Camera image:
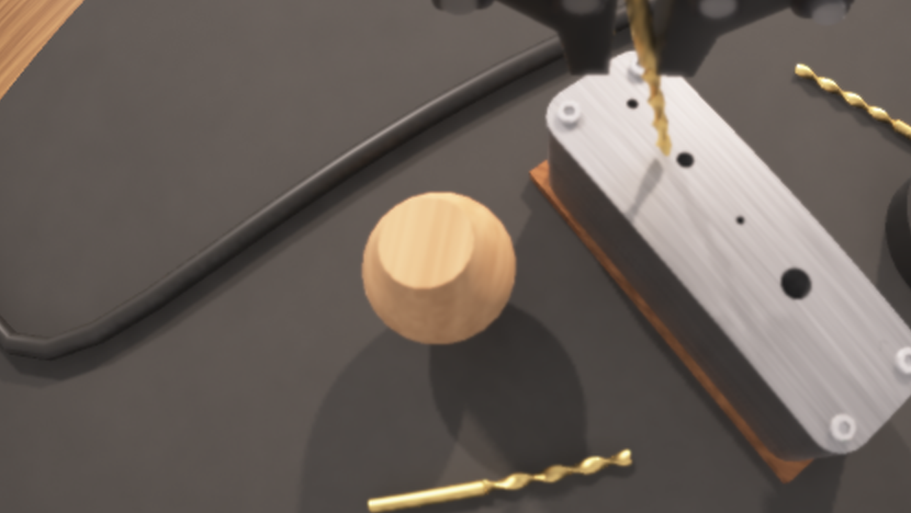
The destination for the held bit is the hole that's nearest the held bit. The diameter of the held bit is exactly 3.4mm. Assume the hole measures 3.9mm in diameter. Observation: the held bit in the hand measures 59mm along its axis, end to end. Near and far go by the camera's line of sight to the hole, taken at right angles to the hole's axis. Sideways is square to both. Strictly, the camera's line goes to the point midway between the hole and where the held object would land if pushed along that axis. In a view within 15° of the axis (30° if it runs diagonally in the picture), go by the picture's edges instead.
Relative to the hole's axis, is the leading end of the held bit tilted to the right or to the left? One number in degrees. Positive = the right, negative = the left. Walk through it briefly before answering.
Leading end at [664, 150]
30 mm back along its center line: [650, 70]
If it were straight, that would be at [689, 64]
The difference has a component of 34.9 px to the left
At about 6.09 px/mm, that's 34.9 / 6.09 = 5.7 mm
Its top leans asin(5.7 / 30) = 11° that way, so its leading end points to the right
Final answer: +11

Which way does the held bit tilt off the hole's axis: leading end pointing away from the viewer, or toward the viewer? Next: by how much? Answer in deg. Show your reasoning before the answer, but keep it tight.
Leading end at [664, 150]
30 mm back along its center line: [650, 70]
If it were straight, that would be at [689, 64]
The difference has a component of 15.5 px toward the viewer
At about 4.84 px/mm, that's 15.5 / 4.84 = 3.2 mm
Its top leans asin(3.2 / 30) = 6° that way, so its leading end points away from the viewer
Final answer: 6° away
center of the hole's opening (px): [685, 159]
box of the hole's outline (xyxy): [675, 151, 694, 168]
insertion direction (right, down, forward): [0.00, 0.35, 0.94]
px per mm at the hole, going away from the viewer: 4.2
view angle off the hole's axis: 30°
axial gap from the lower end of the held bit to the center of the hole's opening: 1.7 mm
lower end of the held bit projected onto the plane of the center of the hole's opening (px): [663, 154]
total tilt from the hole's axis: 13°
